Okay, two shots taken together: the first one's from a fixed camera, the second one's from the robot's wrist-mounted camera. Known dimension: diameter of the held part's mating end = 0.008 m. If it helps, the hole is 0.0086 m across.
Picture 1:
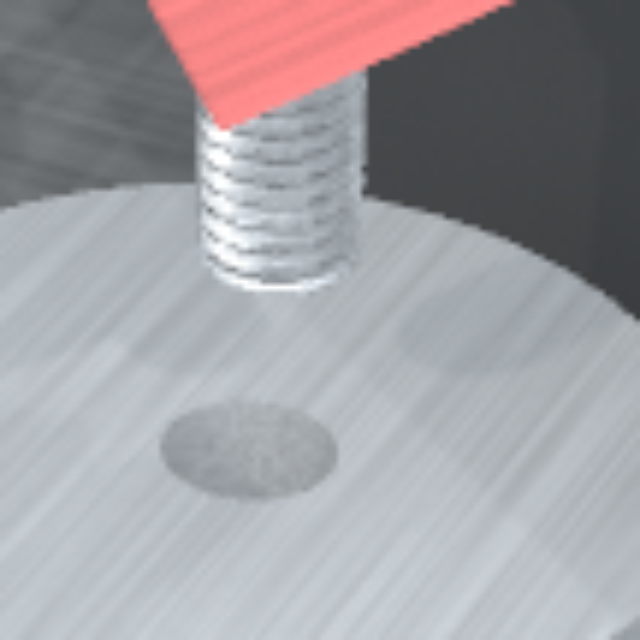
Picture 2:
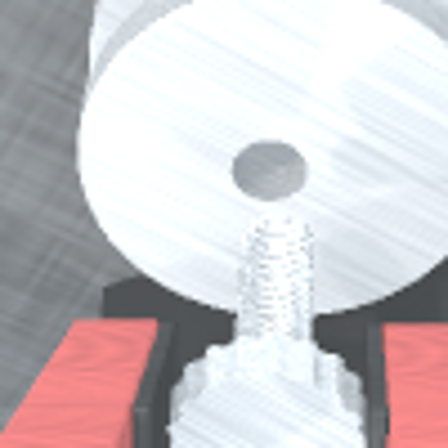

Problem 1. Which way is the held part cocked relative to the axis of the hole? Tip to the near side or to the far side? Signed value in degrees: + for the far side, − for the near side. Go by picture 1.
3
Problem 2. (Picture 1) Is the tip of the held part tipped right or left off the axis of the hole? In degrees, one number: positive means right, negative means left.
2
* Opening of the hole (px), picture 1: (249, 449)
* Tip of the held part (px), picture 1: (278, 252)
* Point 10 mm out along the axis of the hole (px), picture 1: (258, 274)
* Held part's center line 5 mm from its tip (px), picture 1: (279, 163)
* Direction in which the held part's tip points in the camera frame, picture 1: [0.00, 0.80, 0.59]
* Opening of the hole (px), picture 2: (269, 171)
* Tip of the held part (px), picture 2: (278, 240)
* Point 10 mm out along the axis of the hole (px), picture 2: (270, 229)
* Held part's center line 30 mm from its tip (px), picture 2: (268, 437)
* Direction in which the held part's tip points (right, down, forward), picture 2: [0.02, -0.70, 0.72]
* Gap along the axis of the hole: 10.7 mm
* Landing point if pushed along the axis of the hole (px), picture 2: (277, 178)
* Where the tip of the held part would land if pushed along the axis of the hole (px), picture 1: (268, 439)
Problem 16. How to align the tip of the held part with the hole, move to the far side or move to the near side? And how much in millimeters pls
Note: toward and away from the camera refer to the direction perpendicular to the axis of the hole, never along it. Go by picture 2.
Near side, 1.0 mm
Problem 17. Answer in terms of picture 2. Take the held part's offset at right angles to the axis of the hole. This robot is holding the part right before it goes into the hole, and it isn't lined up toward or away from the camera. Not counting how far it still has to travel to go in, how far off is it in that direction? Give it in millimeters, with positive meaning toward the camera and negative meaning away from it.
-1.0 mm
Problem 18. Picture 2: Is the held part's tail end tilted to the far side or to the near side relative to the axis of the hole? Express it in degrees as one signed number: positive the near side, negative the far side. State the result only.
2
